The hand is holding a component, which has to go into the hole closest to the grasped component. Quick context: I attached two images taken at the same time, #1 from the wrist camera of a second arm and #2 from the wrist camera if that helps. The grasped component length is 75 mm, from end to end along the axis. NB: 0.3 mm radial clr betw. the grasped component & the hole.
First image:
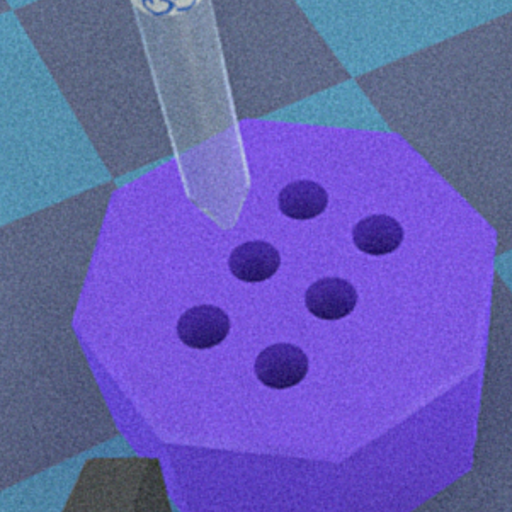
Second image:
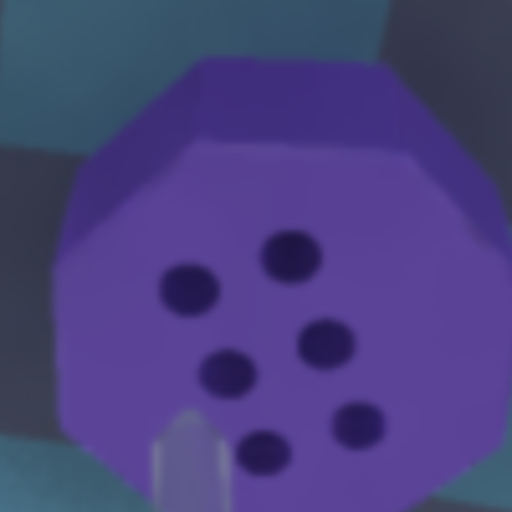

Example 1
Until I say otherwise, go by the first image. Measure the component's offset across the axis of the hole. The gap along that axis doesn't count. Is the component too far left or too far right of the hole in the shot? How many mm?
Left, 3.5 mm

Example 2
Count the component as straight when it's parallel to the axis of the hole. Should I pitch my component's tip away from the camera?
Yes.

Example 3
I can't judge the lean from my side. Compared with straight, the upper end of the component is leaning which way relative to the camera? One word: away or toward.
away

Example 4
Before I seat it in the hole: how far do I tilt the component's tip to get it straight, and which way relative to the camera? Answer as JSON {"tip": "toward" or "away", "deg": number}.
{"tip": "away", "deg": 2}
